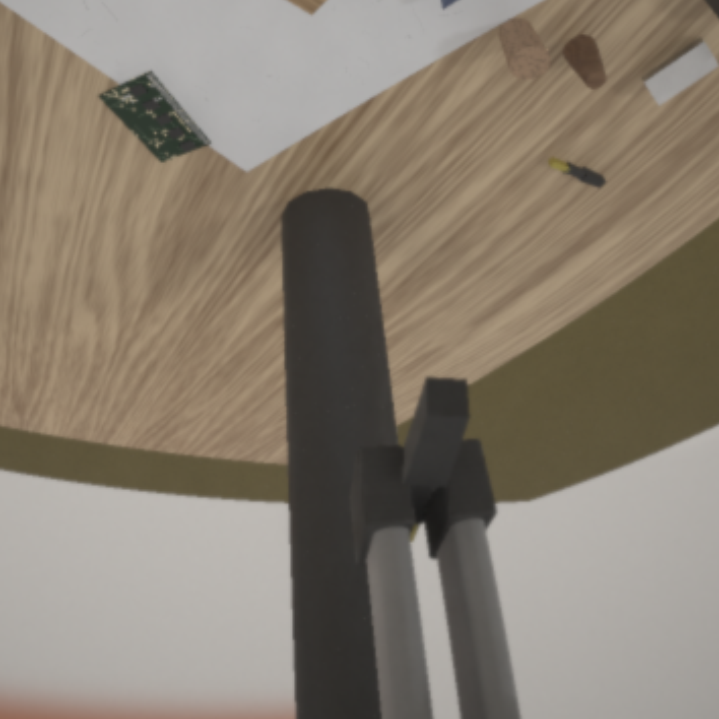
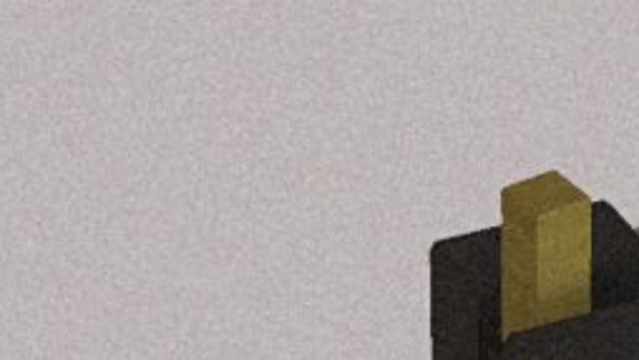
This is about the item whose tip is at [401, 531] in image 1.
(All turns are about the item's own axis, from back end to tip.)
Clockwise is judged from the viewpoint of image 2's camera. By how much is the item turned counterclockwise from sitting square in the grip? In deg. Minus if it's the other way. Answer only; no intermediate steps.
+9

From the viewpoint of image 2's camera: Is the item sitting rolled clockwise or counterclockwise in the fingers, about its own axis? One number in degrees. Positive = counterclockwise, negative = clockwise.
+9

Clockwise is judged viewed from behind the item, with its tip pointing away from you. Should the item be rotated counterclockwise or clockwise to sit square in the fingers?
counterclockwise

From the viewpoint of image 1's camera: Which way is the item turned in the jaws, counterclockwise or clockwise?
clockwise
